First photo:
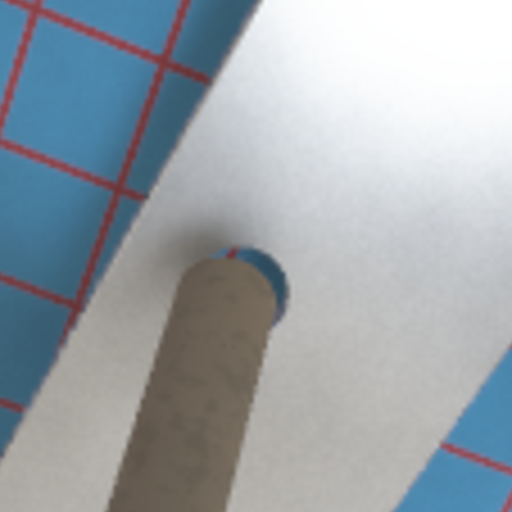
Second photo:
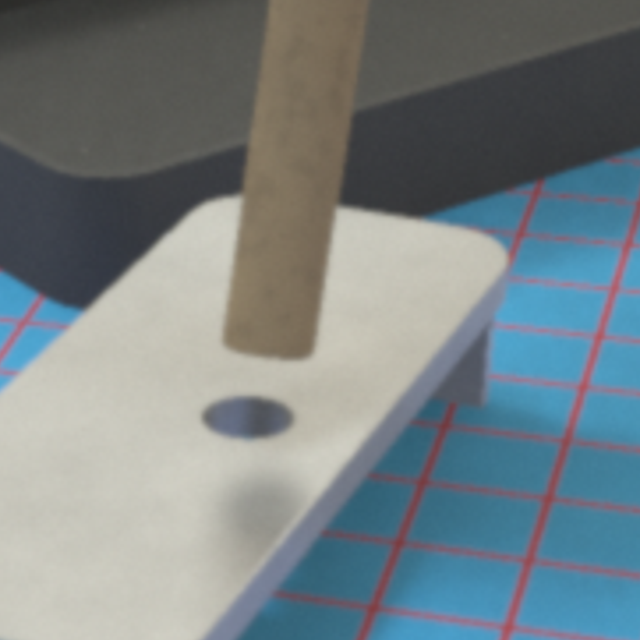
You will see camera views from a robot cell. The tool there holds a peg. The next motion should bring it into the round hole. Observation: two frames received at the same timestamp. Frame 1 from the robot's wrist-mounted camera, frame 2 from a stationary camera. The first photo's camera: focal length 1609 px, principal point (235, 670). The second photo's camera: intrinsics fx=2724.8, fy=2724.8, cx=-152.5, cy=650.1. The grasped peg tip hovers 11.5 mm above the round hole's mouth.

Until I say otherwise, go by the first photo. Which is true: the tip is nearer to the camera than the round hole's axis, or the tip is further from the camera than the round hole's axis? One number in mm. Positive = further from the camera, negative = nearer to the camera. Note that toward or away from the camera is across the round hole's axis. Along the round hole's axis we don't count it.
-3.3
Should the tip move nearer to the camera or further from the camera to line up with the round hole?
further
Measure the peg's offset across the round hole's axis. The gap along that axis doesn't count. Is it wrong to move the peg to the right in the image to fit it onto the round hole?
No
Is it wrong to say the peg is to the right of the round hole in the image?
Yes
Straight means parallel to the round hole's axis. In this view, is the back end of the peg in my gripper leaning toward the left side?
Yes
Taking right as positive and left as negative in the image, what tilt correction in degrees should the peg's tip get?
-9°
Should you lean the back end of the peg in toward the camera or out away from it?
toward
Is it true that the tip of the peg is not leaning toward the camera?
No
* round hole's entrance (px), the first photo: (240, 294)
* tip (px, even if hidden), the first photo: (227, 297)
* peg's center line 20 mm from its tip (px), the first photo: (199, 396)
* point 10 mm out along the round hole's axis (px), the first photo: (241, 319)
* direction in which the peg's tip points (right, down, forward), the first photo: [0.16, -0.73, 0.67]
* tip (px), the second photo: (267, 351)
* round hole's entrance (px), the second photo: (248, 417)
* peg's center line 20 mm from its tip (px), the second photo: (289, 201)
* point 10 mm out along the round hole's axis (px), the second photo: (250, 351)
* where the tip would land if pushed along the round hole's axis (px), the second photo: (264, 428)
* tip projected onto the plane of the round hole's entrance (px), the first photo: (227, 269)
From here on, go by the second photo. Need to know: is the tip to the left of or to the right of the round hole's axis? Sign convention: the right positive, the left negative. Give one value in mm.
+2.3
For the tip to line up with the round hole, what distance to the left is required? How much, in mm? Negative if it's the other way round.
+2.3
